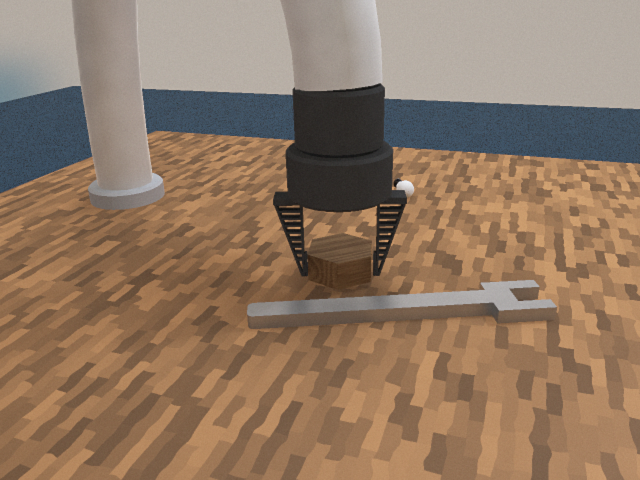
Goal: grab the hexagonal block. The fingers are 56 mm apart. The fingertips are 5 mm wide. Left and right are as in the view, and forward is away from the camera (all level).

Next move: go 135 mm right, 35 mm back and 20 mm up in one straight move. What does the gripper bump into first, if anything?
The hexagonal block
